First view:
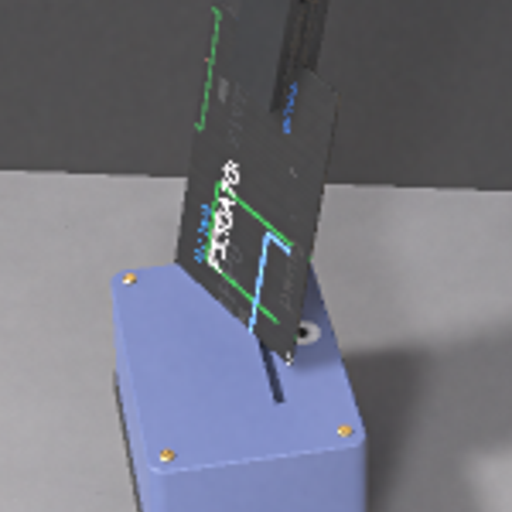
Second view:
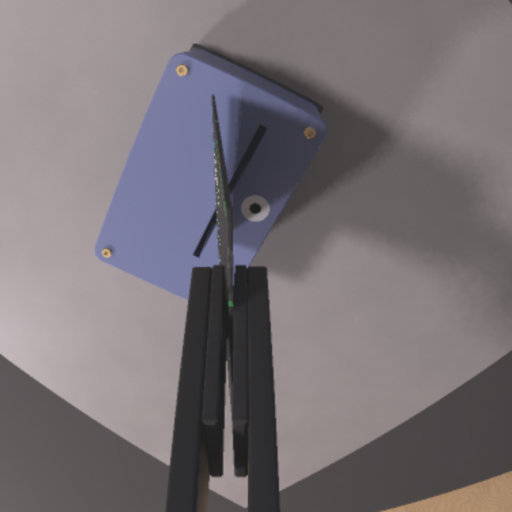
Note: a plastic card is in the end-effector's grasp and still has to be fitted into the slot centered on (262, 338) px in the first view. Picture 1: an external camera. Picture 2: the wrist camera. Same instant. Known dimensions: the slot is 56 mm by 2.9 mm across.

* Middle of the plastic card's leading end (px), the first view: (231, 313)
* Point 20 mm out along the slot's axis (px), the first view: (260, 279)
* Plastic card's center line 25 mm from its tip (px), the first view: (244, 238)
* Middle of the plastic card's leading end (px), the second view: (216, 172)
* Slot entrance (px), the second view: (227, 194)
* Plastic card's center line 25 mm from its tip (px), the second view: (218, 203)
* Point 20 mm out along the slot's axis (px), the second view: (220, 216)
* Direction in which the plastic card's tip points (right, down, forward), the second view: [-0.06, -0.59, 0.80]
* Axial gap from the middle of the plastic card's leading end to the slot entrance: 4 mm
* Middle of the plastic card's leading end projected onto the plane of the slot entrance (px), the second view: (217, 168)
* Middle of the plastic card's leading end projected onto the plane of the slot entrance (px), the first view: (232, 325)
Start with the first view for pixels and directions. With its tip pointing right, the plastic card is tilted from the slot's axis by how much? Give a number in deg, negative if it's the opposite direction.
-9
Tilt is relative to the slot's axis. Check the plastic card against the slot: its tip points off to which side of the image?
Left
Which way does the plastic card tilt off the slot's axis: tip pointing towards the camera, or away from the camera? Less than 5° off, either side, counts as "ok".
ok
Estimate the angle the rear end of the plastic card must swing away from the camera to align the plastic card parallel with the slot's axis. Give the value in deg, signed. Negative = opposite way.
-2
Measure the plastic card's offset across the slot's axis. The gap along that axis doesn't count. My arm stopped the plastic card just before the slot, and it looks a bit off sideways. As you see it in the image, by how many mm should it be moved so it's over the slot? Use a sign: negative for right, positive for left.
-8 mm
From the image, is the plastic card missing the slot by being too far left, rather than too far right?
Yes
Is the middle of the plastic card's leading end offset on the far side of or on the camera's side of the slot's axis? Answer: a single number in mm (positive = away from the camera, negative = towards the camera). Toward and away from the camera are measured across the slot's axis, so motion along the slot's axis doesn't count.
6
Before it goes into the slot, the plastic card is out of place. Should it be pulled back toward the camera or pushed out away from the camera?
Pulled back
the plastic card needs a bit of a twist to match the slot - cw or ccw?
cw
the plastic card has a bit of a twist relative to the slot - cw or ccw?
ccw
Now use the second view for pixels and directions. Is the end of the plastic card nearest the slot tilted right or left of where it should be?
left
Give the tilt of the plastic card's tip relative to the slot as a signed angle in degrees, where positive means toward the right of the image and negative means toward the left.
-10°
